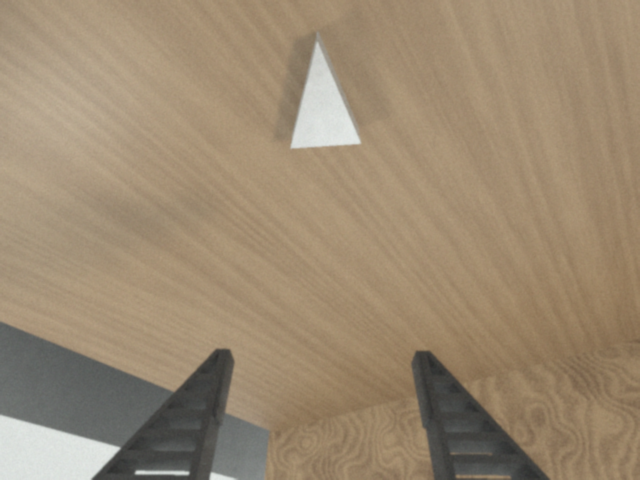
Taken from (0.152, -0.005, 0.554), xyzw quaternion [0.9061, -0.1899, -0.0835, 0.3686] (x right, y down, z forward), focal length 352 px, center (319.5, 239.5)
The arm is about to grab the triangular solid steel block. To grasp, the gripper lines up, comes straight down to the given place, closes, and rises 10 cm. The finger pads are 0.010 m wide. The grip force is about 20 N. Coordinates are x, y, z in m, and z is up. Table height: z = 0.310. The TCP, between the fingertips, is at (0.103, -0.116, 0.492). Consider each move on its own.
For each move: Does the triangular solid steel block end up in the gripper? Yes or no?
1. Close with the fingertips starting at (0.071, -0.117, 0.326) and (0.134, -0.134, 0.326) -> No
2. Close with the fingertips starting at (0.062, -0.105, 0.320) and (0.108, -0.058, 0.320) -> No
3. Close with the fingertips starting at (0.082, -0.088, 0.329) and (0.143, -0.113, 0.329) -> Yes
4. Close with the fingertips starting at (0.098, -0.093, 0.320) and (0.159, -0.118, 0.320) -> No
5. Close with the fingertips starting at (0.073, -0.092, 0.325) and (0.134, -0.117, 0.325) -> Yes
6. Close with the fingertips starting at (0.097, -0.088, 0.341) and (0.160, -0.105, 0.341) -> No
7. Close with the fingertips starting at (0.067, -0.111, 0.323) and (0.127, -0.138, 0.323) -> No
